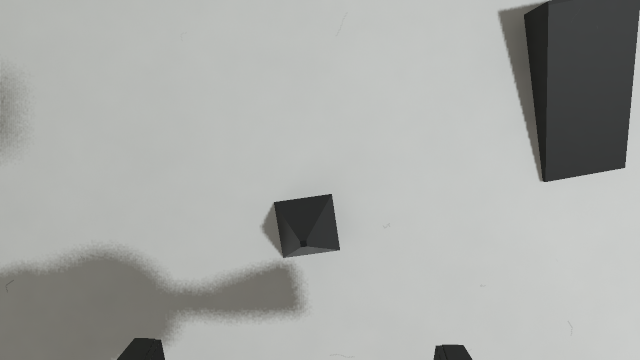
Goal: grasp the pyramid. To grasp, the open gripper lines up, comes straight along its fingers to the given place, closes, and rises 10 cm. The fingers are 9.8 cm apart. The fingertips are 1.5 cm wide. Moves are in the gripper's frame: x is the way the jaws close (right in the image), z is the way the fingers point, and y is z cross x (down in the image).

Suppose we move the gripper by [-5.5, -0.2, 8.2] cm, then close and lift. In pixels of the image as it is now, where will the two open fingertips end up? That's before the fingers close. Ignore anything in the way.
[124, 232] and [298, 235]

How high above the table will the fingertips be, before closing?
1.7 cm

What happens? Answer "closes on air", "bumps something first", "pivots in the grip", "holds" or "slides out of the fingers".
bumps something first
